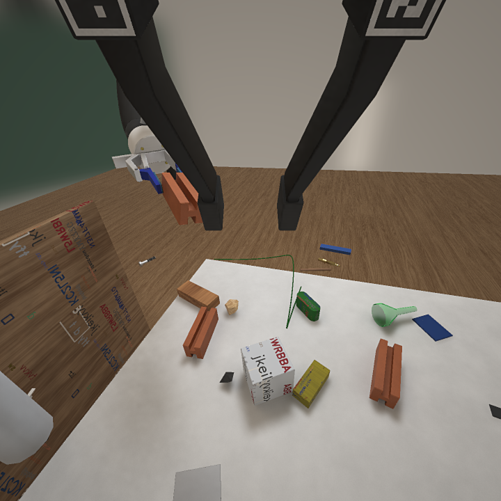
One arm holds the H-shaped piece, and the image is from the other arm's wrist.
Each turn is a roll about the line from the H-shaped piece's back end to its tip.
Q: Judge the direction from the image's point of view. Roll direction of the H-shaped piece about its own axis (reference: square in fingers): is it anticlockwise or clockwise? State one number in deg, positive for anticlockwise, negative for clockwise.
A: -11
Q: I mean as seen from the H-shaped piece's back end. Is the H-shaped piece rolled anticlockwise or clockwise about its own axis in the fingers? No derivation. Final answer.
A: Anticlockwise
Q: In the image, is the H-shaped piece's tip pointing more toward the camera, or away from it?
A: Toward
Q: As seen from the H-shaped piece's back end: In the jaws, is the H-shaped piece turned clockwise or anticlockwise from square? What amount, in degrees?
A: 11° anticlockwise
